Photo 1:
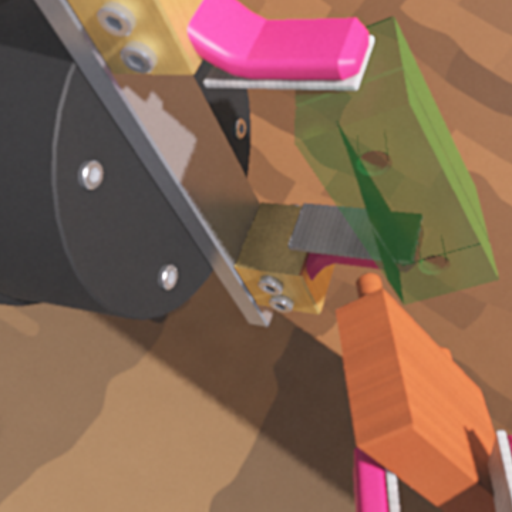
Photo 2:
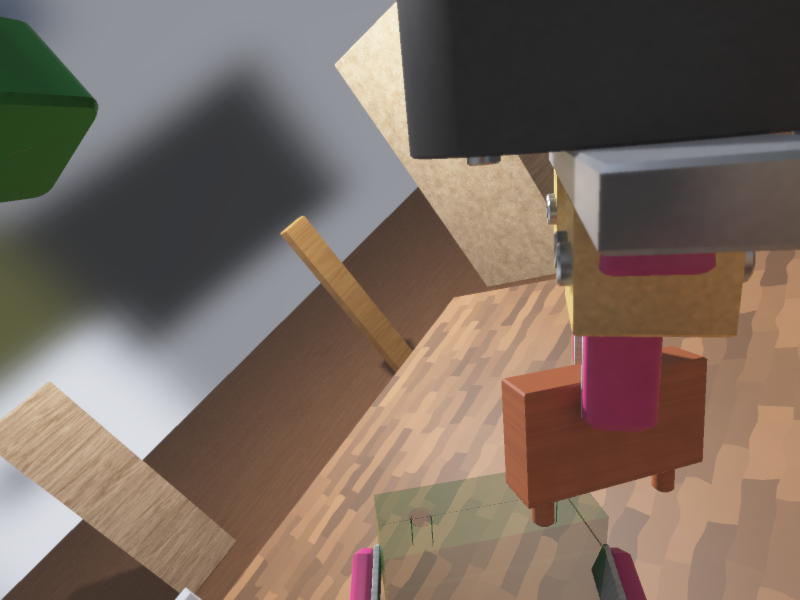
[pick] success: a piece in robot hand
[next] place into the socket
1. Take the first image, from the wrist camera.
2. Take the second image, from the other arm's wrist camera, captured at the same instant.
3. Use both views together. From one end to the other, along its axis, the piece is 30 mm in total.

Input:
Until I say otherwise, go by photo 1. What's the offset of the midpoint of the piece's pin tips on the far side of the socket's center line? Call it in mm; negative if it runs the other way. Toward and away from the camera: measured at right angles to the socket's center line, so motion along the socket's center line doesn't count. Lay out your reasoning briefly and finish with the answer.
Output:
Photo 1: leading end at x=404, y=317, socket at x=406, y=217
Photo 2: leading end at x=605, y=504, socket at x=485, y=505
Let g be the gap along the axis, d the offset away from photo 1's camera, and s the offset to the right in photo 1
s ≈ -2.6 mm
In photo 1 it looks 18.0 mm out along the axis: 0.77 g + 0.64 d + 0.01 s = 18.0
In photo 2 it looks 24.4 mm across the axis (right is positive): 1.0 d - 0.04 s = 24.4
Solving: g = 3.2 mm, d = 24.3 mm
Final answer: 24.3
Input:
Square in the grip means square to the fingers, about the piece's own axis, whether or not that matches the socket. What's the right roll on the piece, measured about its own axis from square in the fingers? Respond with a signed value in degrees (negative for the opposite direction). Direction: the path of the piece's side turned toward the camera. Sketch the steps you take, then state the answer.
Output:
Across its leading end, its midline runs from x=394, y=322 to x=414, y=313
Square in the fingers, that would run from x=393, y=318 to x=416, y=316
So it's rolled about 31° left
Final answer: -31
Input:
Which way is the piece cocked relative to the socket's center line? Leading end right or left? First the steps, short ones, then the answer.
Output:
Leading end at x=404, y=317
20 mm back along its center line: x=431, y=423
If it were straight, that would be at x=418, y=426
The difference has a component of 13.1 px right
At about 6.16 px/mm, that's 13.1 / 6.16 = 2.1 mm
Its rear end leans asin(2.1 / 20) = 6° that way, so its leading end points left
Final answer: Left
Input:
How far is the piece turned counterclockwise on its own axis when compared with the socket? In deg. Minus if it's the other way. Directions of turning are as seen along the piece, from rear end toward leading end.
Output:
7
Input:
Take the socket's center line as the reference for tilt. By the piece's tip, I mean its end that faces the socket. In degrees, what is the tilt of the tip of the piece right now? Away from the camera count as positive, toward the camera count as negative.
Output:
+2°
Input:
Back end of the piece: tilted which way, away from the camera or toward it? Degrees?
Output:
Toward the camera, 2°
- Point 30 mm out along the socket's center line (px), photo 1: x=431, y=392
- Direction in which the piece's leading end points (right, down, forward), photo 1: [-0.10, -0.58, 0.81]
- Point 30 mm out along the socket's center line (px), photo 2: x=483, y=383
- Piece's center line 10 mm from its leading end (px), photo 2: x=605, y=460
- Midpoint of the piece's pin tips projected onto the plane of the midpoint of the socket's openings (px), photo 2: x=604, y=517
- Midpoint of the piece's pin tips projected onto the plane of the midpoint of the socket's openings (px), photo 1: x=402, y=302
